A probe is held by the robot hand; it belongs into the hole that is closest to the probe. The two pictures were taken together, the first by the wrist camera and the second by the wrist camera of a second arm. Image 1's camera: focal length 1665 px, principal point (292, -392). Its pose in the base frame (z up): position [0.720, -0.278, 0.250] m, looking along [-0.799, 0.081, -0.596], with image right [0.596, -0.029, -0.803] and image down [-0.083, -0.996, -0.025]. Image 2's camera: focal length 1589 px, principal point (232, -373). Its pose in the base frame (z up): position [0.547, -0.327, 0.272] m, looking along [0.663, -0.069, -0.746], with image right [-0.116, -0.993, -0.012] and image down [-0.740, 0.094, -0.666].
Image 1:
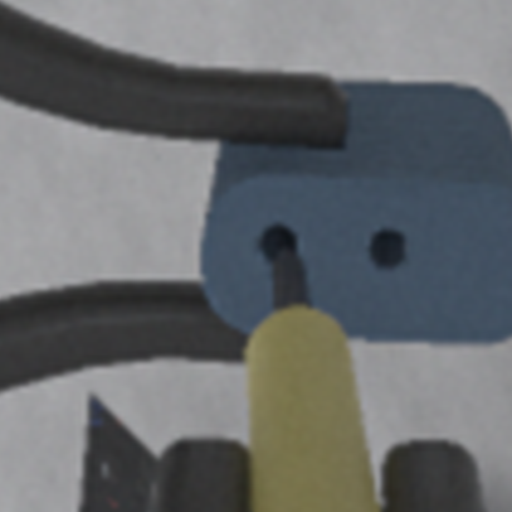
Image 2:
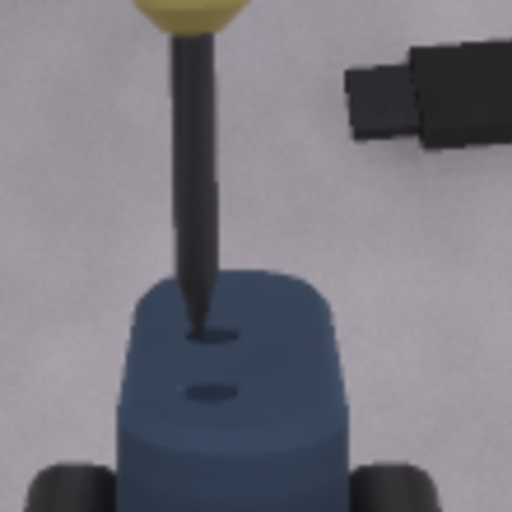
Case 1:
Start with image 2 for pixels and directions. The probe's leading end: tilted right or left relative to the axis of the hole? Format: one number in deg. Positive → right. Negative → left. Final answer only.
+1
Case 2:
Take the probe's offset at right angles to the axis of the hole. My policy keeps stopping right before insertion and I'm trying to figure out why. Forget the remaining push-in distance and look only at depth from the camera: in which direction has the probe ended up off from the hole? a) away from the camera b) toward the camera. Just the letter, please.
a
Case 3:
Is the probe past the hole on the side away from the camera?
Yes
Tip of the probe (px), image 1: (286, 250)
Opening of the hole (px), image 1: (278, 245)
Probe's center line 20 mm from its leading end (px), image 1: (296, 339)
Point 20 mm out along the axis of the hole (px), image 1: (272, 337)
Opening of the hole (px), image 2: (209, 389)
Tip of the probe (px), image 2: (198, 339)
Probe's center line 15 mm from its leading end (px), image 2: (193, 124)
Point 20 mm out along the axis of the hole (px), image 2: (209, 104)
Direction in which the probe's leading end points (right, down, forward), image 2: [0.02, 0.99, -0.14]
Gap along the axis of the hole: 3 mm
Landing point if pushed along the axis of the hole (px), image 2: (198, 384)
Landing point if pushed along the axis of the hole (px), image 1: (286, 237)
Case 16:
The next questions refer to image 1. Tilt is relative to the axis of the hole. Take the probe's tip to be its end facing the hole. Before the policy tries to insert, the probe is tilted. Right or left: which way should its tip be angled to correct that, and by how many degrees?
Right, 4 degrees
